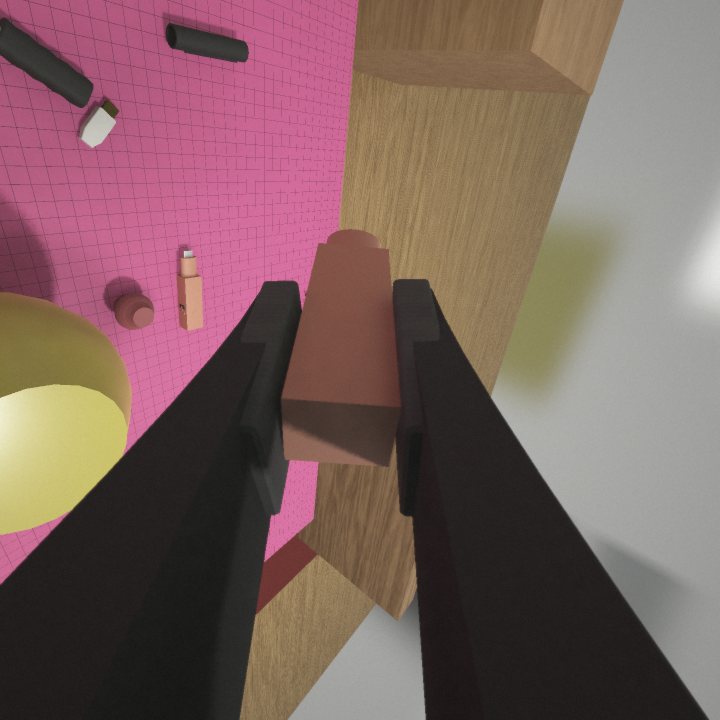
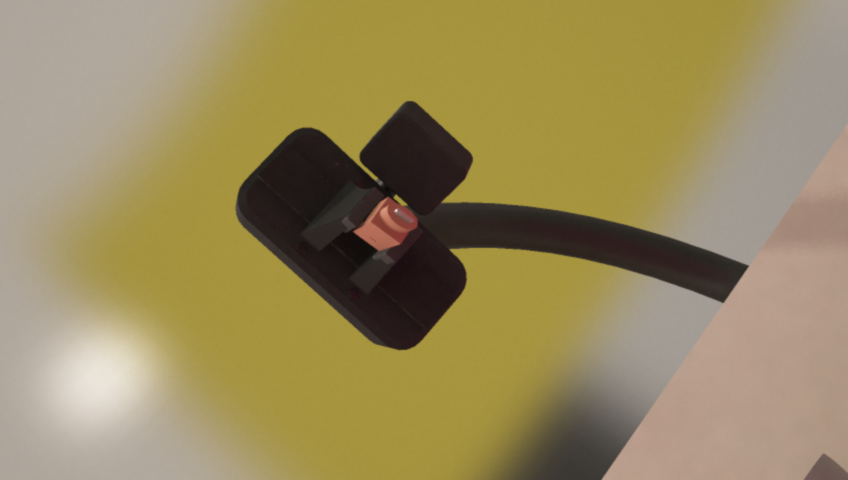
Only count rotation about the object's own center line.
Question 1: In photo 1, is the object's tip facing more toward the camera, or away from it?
Away

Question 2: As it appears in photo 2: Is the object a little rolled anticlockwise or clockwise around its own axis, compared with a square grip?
Anticlockwise

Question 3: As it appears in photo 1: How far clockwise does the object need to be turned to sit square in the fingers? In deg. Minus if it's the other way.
-6.3

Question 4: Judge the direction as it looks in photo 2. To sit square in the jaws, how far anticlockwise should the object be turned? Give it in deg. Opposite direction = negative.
-6.3
